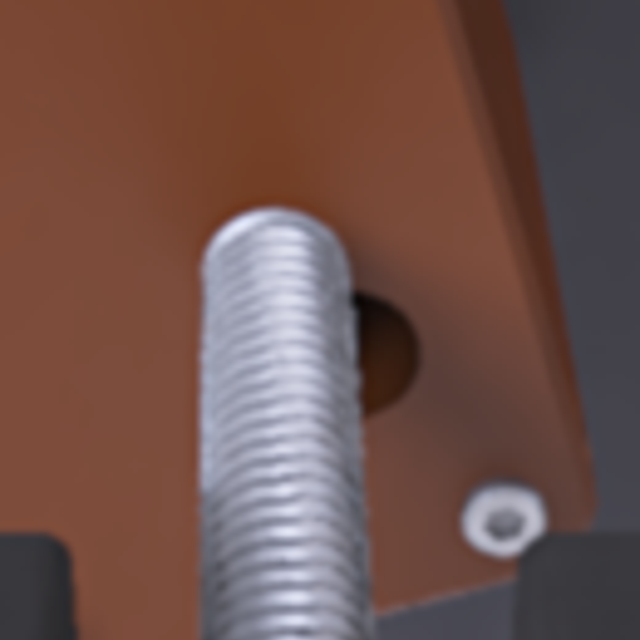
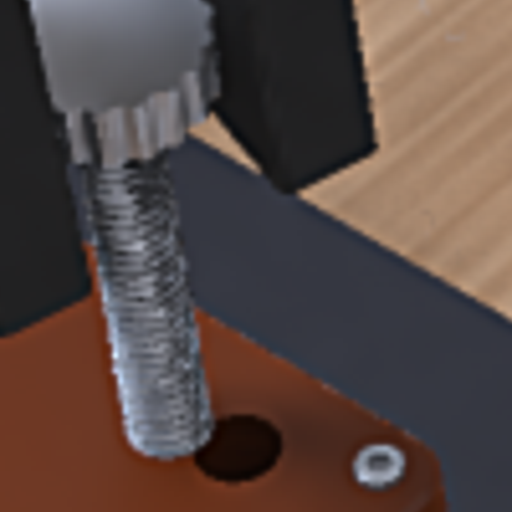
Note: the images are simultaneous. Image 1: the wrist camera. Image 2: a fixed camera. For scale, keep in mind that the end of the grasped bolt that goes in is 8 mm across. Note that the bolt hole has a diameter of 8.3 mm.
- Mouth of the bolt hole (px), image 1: (346,356)
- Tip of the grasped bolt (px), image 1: (275,270)
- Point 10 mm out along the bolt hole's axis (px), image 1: (351,454)
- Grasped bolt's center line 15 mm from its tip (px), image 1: (280,428)
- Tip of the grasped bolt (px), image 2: (170,428)
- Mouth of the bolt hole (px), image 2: (237,448)
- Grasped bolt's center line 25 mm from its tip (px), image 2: (139,255)
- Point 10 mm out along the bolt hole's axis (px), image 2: (223,378)
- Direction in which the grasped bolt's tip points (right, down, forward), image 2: [-0.05, 0.63, 0.77]
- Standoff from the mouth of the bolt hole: 0.03 cm
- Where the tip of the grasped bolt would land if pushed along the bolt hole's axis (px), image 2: (170,430)
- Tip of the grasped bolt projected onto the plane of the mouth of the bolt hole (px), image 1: (275,267)

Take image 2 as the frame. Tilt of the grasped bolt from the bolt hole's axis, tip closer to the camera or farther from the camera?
Farther

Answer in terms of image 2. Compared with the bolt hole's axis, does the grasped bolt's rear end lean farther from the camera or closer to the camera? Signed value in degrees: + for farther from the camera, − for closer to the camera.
-2

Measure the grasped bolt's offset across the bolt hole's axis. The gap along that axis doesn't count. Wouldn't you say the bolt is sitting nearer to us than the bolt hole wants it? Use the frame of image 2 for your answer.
No

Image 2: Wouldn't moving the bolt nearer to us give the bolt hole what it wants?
Yes

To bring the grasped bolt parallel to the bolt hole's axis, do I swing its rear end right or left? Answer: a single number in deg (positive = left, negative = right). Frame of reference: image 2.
1

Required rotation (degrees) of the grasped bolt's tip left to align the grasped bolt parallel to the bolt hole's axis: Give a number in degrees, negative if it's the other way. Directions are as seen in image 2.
-1

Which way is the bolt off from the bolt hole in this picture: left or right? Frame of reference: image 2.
left

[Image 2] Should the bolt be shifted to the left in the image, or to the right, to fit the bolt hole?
It should be shifted to the right.
